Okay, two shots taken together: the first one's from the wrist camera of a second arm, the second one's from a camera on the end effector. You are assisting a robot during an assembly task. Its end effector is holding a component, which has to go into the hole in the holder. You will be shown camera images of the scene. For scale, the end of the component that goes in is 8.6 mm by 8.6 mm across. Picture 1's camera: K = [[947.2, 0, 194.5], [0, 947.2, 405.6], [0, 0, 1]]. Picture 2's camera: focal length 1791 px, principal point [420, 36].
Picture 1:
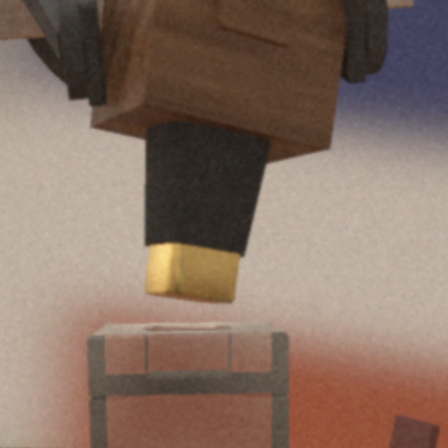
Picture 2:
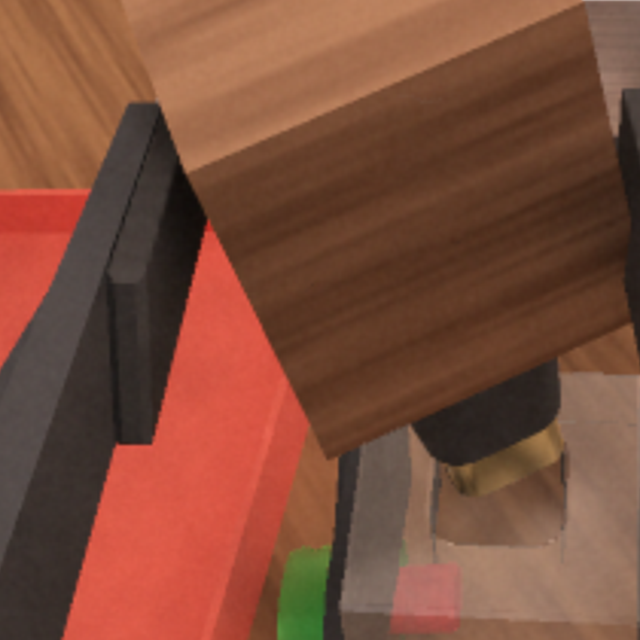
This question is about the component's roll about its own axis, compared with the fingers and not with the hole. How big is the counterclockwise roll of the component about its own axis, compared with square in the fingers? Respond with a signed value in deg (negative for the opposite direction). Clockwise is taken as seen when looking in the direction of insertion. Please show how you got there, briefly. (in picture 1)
Across its tip, its midline runs from [155, 294] to [220, 303]
Square in the fingers, that would run from [152, 294] to [224, 303]
So it's rolled about 21° counterclockwise
Final answer: +21
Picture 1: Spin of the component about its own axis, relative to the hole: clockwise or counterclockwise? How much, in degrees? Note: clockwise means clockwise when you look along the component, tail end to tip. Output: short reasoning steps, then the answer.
Across its tip, its midline runs from [155, 294] to [220, 303]
Matched to the hole, that would run from [152, 294] to [224, 303]
So it's rolled about 25° counterclockwise
Final answer: 25° counterclockwise
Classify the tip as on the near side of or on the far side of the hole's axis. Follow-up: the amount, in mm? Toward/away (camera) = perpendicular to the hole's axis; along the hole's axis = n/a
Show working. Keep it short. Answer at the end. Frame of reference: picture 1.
Picture 1: tip at [188, 299], hole at [187, 327]
Picture 2: tip at [495, 435], hole at [498, 484]
Let g be the gap along the axis, d the offset away from picture 1's camera, and s the offset to the right in picture 1
s ≈ 0.1 mm
In picture 1 it looks 3.2 mm out along the axis: 1.0 g + 0.06 d = 3.2
In picture 2 it looks 3.5 mm out along the axis: 0.55 g - 0.83 d + 0.1 s = 3.5
Solving: g = 3.3 mm, d = -2.0 mm
Final answer: 2.0 mm to the near side
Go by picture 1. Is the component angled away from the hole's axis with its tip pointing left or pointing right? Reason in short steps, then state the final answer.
Tip at [188, 299]
30 mm back along its center line: [221, 29]
If it were straight, that would be at [183, 21]
The difference has a component of 37.4 px right
At about 9.1 px/mm, that's 37.4 / 9.1 = 4.1 mm
Its tail end leans asin(4.1 / 30) = 8° that way, so its tip points left
Final answer: Left
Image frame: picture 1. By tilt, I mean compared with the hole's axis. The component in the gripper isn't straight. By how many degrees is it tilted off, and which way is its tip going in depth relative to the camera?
5°, tip toward the camera
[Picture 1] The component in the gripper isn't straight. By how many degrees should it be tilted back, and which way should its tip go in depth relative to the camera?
5°, tip away from the camera
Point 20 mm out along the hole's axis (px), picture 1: [184, 149]
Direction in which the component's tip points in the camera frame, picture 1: [-0.12, 0.99, 0.06]
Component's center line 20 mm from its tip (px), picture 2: [440, 279]
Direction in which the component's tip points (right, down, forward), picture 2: [0.21, 0.67, 0.71]
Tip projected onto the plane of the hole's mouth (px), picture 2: [497, 461]
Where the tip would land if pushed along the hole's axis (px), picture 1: [189, 328]
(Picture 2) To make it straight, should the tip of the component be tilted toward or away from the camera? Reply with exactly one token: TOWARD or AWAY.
TOWARD
